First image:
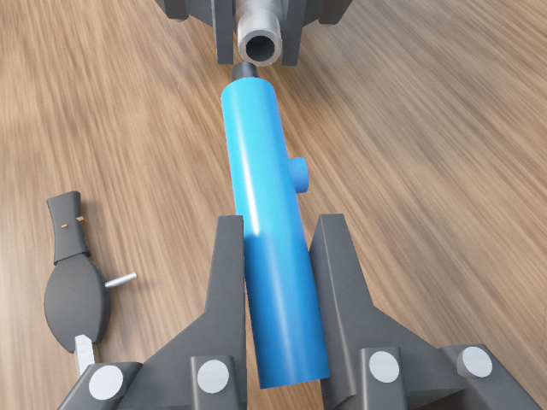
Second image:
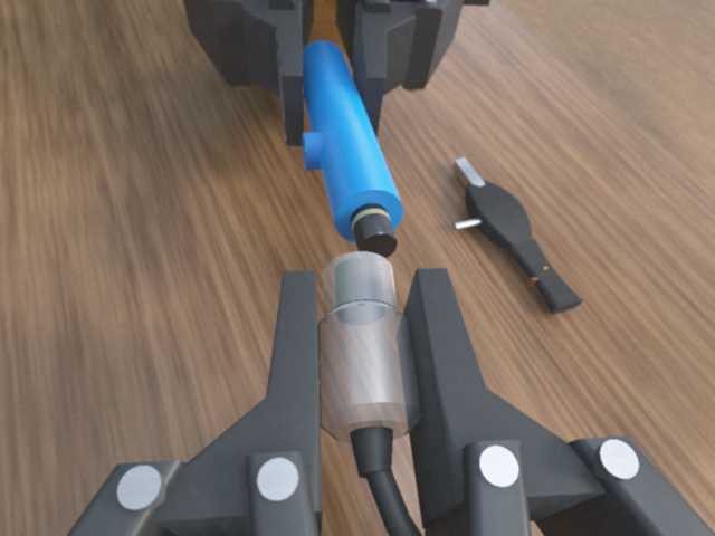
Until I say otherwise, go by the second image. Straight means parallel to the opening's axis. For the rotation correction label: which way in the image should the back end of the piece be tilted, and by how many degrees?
Right, 8°
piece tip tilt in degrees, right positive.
8
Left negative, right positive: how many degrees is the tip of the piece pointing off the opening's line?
8°
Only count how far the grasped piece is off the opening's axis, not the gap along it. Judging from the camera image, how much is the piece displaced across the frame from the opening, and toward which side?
4 mm toward the right
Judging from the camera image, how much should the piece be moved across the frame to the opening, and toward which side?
4 mm toward the left
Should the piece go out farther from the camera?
No
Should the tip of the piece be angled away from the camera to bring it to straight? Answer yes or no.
yes
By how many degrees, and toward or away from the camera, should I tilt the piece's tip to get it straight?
7 degrees, away from the camera.
